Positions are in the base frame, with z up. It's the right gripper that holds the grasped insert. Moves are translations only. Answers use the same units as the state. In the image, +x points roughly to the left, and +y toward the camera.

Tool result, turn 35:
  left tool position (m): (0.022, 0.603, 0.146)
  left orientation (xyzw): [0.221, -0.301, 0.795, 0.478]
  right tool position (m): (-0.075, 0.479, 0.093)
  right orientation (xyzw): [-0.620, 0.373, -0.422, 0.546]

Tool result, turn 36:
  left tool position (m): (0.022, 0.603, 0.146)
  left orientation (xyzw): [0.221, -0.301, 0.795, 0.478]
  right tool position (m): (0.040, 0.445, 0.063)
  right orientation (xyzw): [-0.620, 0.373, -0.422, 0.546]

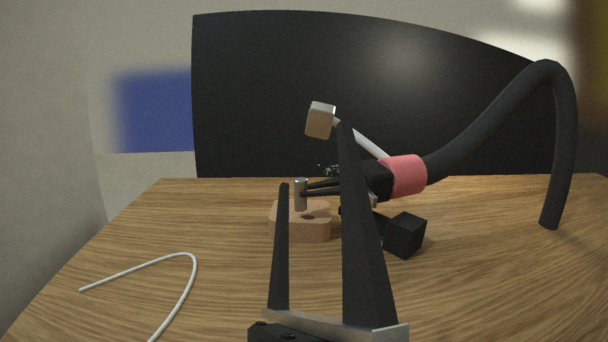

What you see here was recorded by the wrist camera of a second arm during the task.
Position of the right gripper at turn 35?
(-0.075, 0.479, 0.093)

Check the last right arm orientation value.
[-0.620, 0.373, -0.422, 0.546]

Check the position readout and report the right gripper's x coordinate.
0.040
